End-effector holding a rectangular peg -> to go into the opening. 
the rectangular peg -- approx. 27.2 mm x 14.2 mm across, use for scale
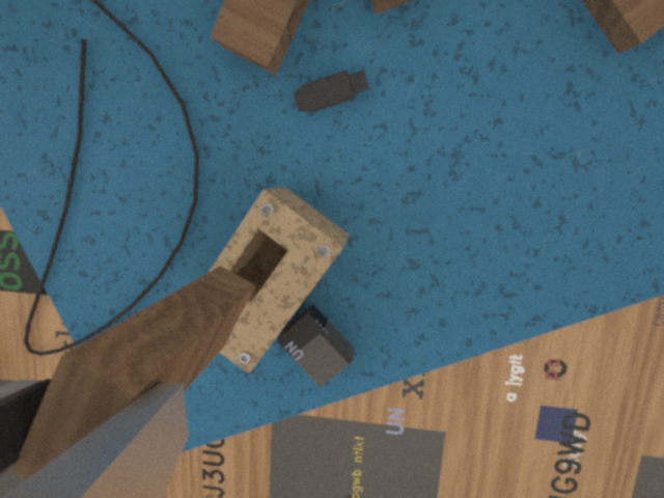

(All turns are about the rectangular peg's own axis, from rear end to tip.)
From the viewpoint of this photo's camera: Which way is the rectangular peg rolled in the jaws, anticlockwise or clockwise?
clockwise
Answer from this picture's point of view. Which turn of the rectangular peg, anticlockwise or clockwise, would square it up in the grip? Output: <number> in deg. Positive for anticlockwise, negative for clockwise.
31
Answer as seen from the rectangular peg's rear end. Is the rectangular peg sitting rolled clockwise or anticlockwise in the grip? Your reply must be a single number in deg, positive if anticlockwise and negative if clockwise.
-31
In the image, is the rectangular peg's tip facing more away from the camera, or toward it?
away
